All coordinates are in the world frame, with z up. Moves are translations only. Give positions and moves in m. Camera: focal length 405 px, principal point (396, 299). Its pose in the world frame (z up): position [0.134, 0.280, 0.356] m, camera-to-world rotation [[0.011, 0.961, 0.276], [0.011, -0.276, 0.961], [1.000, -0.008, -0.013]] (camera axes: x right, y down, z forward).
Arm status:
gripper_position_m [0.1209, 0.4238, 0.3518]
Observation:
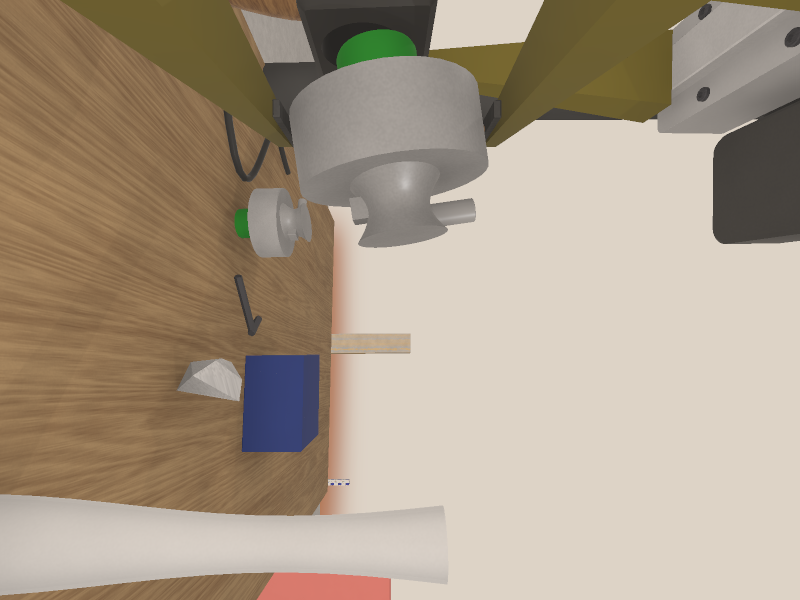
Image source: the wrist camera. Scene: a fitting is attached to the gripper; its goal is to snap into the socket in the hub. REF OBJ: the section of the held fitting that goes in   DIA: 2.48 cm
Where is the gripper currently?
[0.1209, 0.4238, 0.3518]
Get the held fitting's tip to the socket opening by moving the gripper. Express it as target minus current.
[-0.0024, 0.0037, -0.0042]
